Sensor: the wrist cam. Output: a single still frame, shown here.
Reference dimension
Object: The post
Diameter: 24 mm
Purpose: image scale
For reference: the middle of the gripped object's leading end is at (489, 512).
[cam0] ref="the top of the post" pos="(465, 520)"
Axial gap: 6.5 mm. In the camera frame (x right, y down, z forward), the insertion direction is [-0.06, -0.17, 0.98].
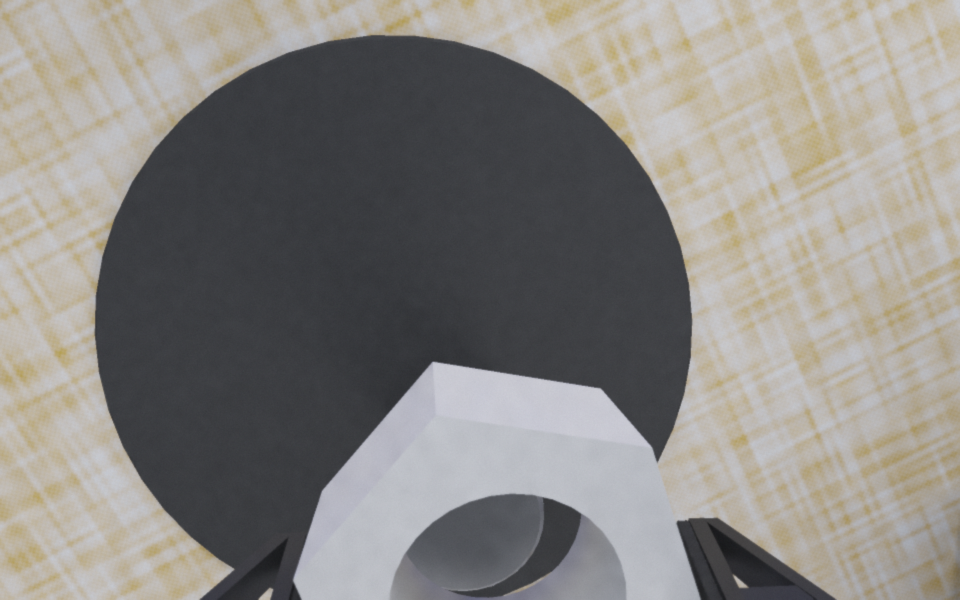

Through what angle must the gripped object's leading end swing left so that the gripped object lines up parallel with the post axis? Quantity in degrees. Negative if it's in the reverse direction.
-1.4

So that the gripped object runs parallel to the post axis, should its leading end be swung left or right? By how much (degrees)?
1.4° right

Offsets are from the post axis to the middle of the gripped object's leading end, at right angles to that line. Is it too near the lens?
Yes

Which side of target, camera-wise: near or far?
Near.

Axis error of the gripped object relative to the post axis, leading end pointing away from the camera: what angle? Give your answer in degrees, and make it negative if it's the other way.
0.0

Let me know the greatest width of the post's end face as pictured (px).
151

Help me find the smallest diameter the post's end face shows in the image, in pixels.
139

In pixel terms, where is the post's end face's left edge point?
(389, 530)

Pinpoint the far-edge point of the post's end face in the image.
(473, 588)

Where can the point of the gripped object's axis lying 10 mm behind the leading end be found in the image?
(498, 552)

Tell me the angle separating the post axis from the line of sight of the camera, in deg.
27.9

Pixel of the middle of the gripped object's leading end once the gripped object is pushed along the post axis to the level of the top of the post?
(486, 490)

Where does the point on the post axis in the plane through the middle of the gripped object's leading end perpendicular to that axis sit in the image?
(467, 544)
